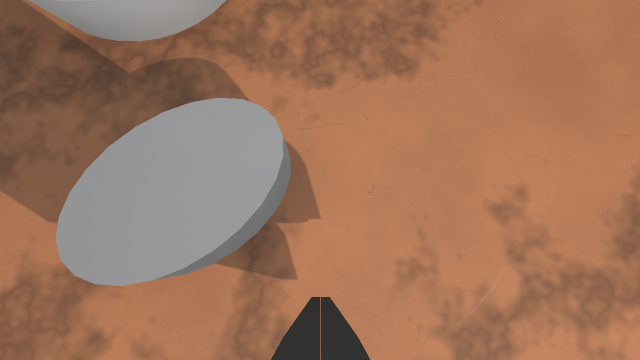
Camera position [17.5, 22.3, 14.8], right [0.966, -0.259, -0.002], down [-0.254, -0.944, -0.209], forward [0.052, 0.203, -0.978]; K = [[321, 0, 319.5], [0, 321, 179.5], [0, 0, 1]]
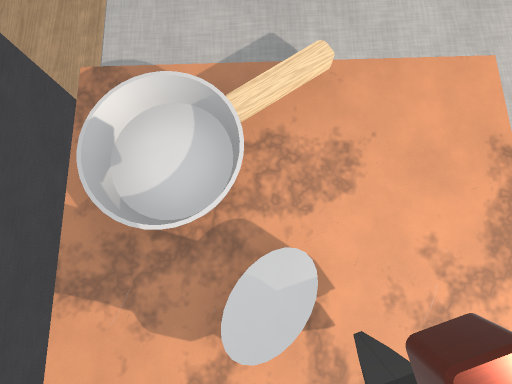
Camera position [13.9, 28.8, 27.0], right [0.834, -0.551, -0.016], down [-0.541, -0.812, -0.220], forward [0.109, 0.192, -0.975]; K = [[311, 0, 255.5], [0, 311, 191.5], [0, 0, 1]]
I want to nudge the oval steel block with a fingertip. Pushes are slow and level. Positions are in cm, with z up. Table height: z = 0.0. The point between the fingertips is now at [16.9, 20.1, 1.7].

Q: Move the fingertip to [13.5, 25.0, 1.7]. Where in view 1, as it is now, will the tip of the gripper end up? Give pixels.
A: [208, 210]

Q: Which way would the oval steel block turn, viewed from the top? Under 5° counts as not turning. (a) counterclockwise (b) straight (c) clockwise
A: b
